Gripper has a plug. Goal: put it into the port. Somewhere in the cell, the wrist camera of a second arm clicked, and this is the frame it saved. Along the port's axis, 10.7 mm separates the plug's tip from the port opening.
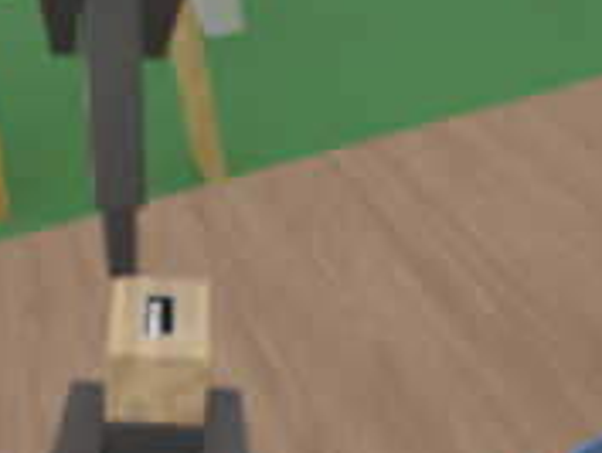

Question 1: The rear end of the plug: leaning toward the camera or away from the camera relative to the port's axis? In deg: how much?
Toward, 1 degree
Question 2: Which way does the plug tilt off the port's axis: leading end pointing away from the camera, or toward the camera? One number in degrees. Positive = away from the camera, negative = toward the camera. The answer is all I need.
1
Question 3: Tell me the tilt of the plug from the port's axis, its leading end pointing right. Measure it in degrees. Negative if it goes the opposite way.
4
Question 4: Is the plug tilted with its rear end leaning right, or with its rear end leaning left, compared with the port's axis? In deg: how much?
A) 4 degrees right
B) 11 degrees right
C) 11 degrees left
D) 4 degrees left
D
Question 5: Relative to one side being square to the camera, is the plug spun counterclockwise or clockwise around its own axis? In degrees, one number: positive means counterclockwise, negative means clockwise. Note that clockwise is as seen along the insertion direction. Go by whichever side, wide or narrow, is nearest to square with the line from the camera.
4
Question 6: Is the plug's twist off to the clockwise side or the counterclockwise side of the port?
counterclockwise
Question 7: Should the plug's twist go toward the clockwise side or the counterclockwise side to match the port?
clockwise
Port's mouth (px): [160, 314]
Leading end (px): [120, 259]
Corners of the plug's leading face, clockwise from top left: [102, 241], [130, 239], [138, 277], [108, 280]
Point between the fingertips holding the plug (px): [107, 30]
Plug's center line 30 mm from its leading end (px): [112, 73]
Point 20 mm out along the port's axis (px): [166, 205]
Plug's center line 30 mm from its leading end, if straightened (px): [125, 72]
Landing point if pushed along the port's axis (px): [118, 316]
